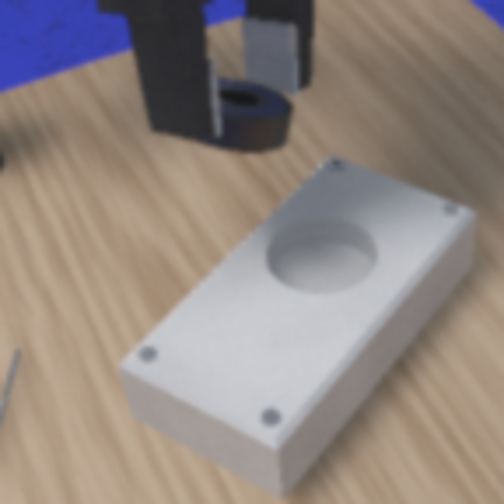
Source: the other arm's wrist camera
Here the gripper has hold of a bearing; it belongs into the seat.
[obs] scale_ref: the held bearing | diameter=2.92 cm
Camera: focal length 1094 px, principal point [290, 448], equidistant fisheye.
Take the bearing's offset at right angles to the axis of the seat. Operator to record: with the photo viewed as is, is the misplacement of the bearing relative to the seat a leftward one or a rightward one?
Leftward
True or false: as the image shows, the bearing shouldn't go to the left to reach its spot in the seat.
True
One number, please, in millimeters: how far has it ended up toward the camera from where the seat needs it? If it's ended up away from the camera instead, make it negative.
-15 mm
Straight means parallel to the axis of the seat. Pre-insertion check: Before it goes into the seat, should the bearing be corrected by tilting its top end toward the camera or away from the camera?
Its top end should be tilted 16° toward the camera.
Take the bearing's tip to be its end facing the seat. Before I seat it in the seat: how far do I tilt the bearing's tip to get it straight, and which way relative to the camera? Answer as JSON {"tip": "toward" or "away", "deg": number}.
{"tip": "away", "deg": 16}
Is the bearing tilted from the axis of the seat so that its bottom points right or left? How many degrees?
left, 15°
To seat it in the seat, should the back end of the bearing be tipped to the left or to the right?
left
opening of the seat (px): [321, 254]
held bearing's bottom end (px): [231, 130]
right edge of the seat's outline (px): [377, 250]
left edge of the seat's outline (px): [265, 258]
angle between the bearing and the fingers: 14°
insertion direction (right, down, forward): [0.05, 0.59, 0.81]
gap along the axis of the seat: 31 mm
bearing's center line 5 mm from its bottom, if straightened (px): [229, 114]
